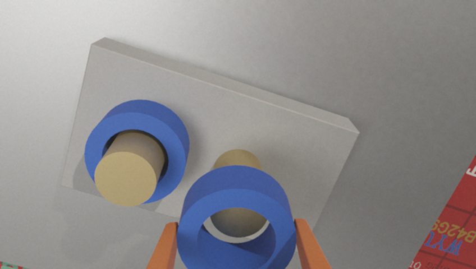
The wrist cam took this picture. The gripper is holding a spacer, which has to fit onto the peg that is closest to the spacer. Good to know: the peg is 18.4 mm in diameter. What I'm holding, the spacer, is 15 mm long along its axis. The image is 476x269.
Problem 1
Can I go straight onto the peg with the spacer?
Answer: Yes. It's lined up and straight, so push it straight on.
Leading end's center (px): [236, 213]
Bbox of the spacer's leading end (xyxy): [182, 164, 289, 257]
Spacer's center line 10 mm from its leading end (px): [236, 231]
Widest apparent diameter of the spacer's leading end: 107 px
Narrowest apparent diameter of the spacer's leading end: 92 px
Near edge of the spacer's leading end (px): [234, 164]
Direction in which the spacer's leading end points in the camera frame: [-0.01, -0.36, 0.93]
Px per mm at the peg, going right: 3.2
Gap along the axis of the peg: 0.3 mm
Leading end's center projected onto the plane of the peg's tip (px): [236, 212]
